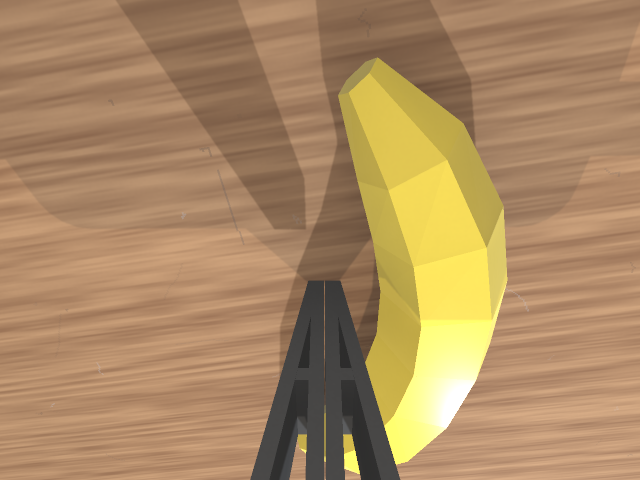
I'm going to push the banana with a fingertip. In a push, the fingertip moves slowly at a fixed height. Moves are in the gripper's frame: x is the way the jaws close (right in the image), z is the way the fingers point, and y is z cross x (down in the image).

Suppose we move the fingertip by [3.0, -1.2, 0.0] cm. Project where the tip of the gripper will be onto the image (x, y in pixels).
[458, 261]

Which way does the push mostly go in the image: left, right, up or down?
right

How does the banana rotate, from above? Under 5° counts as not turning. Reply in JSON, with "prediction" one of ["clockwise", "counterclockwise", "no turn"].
{"prediction": "clockwise"}
